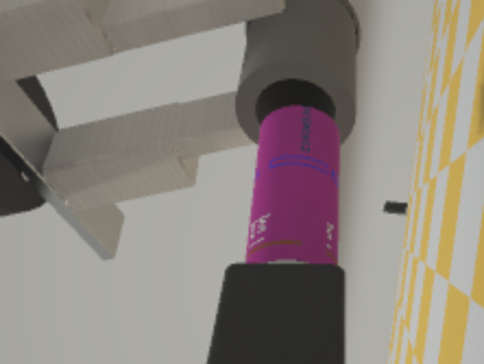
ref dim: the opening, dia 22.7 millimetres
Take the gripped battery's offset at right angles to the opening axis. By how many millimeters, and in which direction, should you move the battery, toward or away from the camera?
3.2 mm away from the camera
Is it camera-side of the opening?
Yes.
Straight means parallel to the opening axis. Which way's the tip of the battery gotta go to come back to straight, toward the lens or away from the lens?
Away
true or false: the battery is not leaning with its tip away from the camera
true
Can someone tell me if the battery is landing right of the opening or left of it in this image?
It's landing right of it.
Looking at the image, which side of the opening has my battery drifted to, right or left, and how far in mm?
Right, 1.7 mm
